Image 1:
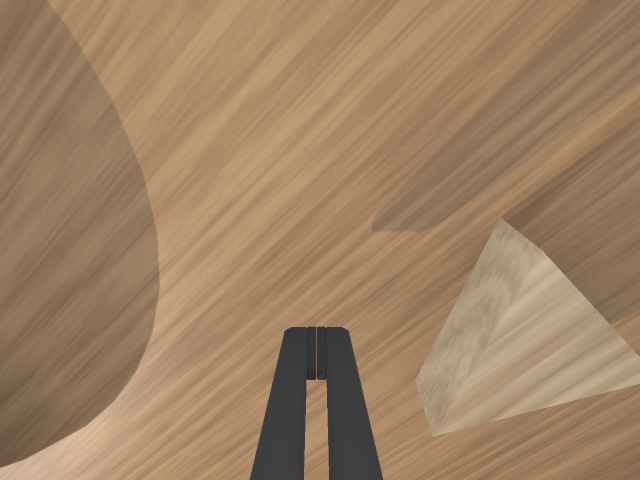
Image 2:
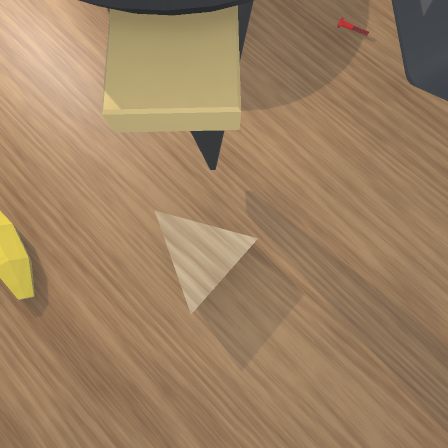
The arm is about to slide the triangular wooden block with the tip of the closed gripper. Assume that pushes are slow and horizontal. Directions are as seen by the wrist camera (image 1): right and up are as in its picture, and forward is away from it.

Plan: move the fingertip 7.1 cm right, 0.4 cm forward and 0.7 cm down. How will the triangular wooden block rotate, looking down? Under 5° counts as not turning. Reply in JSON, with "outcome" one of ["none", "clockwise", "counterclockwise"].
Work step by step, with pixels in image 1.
The push goes from (316, 331) to (546, 352).
In image 1, it goes mostly right.
The center of mass is at (521, 336). Projected to the push's height, it's at (533, 352).
The push's line passes through the center of mass.
Pushing right, through the center of mass, slides it with almost no turn.
Answer: {"outcome": "none"}

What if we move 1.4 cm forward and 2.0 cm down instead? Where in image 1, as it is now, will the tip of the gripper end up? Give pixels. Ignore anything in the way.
(317, 382)

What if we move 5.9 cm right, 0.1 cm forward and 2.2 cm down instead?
(513, 404)
